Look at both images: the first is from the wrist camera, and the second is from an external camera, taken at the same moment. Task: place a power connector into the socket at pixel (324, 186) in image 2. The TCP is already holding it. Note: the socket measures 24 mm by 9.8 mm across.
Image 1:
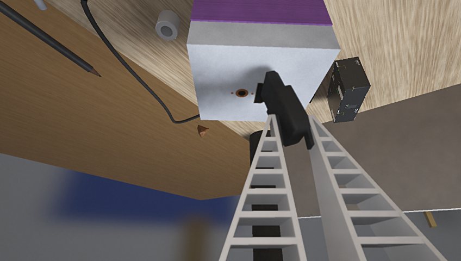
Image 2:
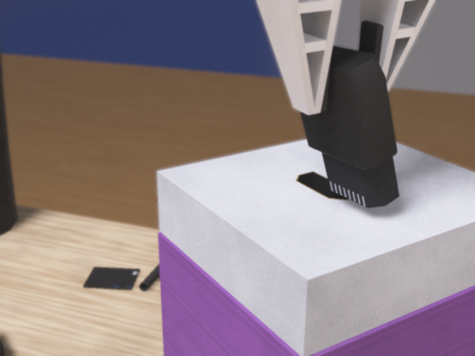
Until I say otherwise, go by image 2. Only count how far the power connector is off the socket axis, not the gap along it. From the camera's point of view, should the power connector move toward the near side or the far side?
Toward the far side.

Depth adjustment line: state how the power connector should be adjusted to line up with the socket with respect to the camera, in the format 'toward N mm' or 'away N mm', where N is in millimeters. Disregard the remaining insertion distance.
away 14.8 mm

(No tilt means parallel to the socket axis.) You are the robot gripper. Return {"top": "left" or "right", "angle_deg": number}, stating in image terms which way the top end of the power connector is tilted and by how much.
{"top": "left", "angle_deg": 14}

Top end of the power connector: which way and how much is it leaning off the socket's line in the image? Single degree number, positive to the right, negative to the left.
-14°

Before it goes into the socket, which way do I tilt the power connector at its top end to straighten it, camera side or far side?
Far side

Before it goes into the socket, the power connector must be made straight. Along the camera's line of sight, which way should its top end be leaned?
Away from the camera

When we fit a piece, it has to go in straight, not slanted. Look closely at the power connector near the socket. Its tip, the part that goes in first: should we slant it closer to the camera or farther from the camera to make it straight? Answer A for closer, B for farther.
A

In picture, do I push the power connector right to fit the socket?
No

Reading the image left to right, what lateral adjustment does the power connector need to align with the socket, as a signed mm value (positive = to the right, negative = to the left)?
-11.2 mm

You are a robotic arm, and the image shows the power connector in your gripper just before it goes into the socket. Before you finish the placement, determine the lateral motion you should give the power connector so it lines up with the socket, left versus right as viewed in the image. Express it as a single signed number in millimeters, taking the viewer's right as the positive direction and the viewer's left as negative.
-11.2 mm
